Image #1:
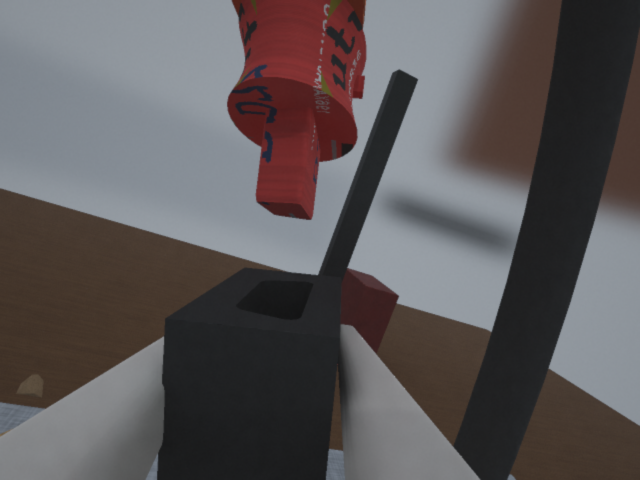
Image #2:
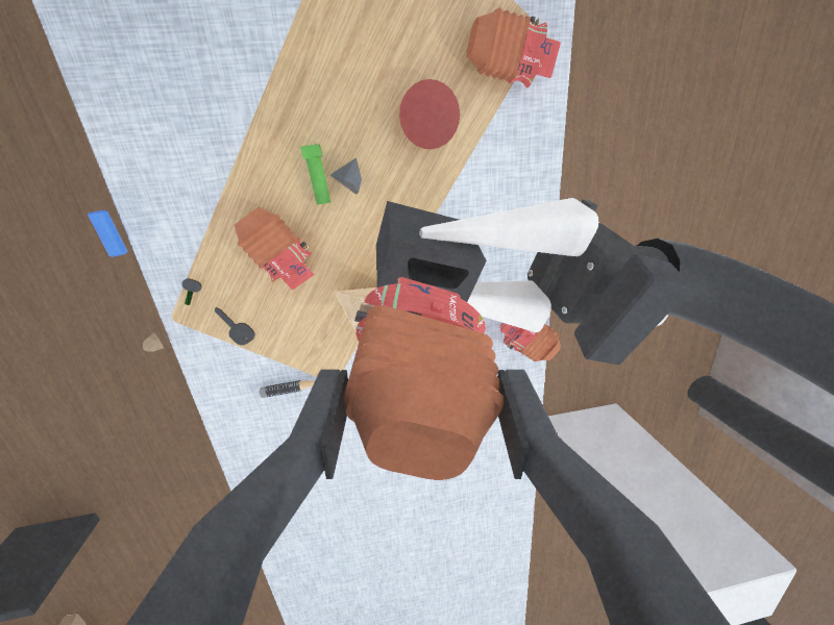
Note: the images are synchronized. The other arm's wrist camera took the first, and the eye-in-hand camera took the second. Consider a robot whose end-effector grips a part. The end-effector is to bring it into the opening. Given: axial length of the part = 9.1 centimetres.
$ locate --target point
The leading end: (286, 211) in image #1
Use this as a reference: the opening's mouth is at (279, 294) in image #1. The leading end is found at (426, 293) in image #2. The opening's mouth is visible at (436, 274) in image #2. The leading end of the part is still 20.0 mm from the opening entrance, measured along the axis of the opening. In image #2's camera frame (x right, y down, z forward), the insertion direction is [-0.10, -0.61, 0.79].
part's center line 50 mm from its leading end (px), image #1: (308, 24)
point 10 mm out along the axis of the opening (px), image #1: (282, 254)
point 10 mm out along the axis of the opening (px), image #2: (439, 284)
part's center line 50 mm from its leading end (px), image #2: (424, 359)
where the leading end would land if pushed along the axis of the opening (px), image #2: (422, 273)
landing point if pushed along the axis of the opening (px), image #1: (280, 287)

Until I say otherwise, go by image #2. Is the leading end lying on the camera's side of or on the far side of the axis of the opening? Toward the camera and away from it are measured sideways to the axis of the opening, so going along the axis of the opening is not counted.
camera's side

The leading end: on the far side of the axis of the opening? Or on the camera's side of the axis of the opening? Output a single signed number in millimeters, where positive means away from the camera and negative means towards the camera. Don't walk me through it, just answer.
-3

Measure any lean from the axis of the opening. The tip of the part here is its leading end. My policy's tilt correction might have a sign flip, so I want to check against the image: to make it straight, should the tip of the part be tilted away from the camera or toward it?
The tip should be tilted toward the camera.

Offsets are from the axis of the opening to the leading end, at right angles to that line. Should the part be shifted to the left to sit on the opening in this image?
No

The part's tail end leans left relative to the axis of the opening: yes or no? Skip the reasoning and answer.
yes
